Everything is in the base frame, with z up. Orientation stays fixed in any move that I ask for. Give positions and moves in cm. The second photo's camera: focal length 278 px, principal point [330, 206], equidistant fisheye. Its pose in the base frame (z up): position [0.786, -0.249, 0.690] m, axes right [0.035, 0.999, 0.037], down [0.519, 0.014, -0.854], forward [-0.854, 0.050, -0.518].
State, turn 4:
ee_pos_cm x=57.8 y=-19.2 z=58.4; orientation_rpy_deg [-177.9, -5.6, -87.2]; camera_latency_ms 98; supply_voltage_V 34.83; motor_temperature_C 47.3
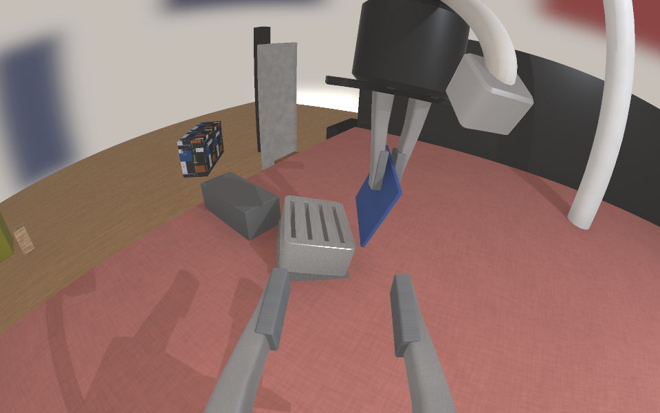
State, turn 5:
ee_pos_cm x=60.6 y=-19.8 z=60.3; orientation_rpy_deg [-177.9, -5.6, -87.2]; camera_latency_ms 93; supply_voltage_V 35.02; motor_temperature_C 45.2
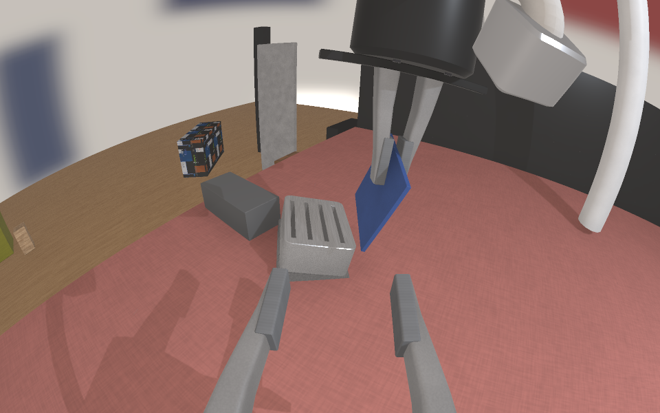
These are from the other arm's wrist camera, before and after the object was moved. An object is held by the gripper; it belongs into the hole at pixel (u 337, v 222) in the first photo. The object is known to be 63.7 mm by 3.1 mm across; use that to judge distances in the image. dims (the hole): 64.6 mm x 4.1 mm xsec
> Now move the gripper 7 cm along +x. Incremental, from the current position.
x=7.0 y=0.0 z=0.0
